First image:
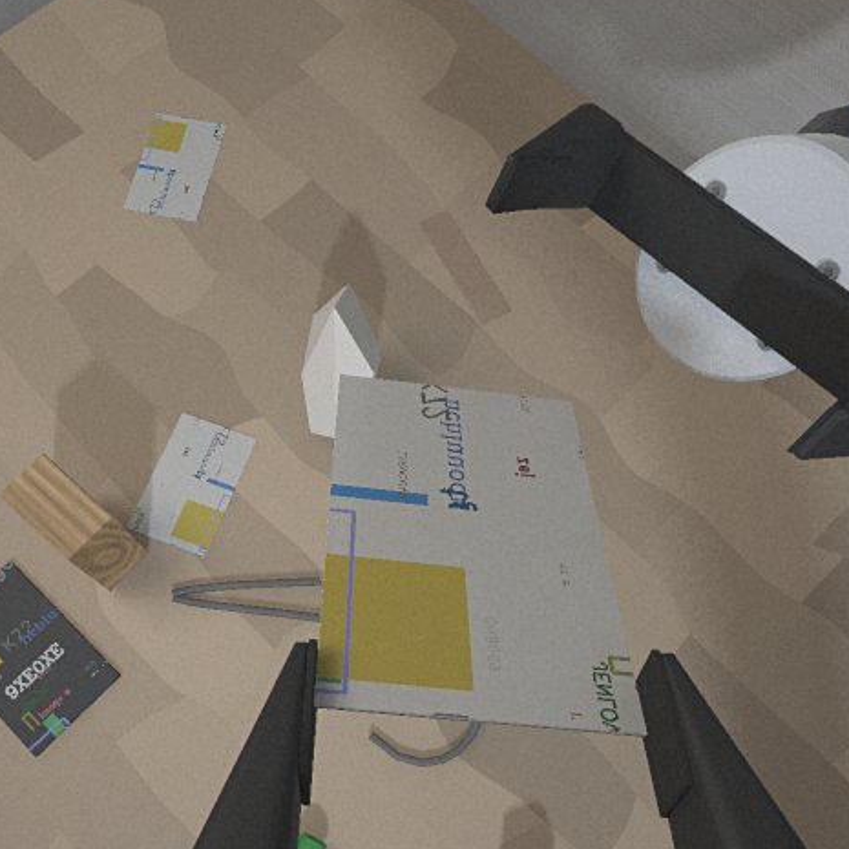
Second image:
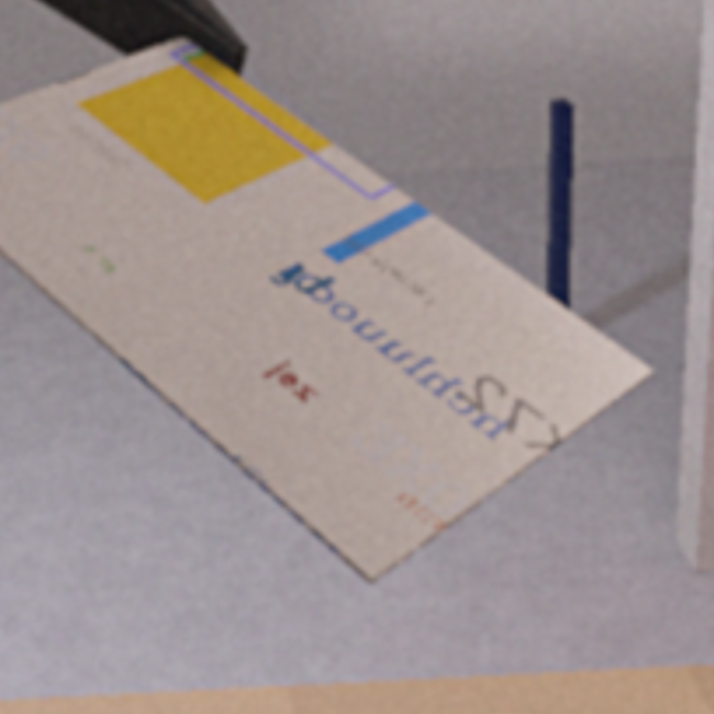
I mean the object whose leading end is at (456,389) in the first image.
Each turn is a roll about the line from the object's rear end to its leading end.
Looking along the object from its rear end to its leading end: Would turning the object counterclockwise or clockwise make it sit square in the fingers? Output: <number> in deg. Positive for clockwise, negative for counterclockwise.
-7

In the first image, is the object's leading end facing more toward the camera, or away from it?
Away

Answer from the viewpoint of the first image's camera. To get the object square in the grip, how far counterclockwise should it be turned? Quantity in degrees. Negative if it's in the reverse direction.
+7

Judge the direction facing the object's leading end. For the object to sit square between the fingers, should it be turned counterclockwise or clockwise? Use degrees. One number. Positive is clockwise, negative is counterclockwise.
+7
